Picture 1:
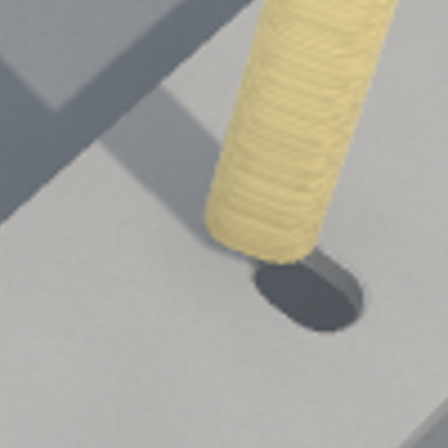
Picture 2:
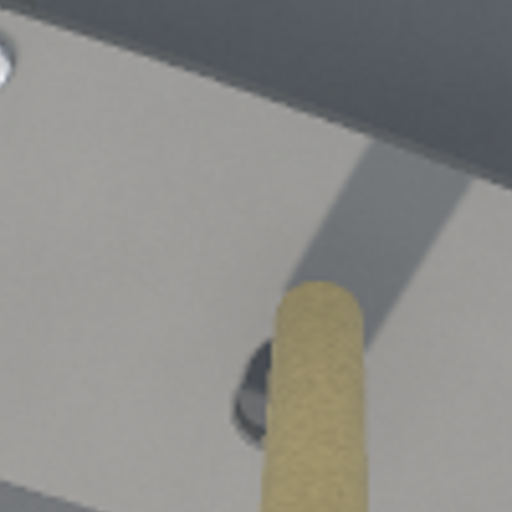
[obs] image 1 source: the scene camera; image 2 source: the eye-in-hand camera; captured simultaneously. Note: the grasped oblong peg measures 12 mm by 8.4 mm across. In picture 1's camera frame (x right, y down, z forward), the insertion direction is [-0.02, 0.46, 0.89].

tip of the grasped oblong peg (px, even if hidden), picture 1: [260, 225]
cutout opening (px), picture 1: [308, 283]
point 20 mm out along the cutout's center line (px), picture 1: [347, 168]
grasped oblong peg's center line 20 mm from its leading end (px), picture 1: [296, 108]
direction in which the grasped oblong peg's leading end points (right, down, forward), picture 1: [-0.02, 0.46, 0.89]
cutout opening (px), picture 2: [285, 393]
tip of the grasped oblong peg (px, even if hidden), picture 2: [318, 338]
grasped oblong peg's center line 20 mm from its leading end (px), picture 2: [316, 424]
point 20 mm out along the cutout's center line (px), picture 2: [280, 483]
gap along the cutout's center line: 2.1 mm
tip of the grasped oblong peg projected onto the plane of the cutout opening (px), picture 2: [318, 330]
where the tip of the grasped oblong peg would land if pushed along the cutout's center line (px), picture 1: [257, 237]

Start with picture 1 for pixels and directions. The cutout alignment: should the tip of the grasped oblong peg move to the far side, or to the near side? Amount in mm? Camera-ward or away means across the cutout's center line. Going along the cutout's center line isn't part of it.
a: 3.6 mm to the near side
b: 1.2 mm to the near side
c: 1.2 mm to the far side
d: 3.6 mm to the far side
a

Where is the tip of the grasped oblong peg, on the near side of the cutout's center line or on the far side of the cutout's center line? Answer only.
far side

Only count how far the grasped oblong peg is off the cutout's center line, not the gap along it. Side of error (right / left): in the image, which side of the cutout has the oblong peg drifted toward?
Left

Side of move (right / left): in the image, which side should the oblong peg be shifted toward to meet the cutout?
Right

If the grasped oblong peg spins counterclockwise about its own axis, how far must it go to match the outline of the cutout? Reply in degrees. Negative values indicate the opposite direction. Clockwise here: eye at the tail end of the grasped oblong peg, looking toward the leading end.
-21

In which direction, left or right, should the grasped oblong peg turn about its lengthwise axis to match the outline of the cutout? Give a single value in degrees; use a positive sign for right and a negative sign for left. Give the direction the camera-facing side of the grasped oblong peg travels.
-21

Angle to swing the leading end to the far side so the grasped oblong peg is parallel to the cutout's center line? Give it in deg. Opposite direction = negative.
0

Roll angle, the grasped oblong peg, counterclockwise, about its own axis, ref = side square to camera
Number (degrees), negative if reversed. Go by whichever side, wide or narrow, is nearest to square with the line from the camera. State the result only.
-5
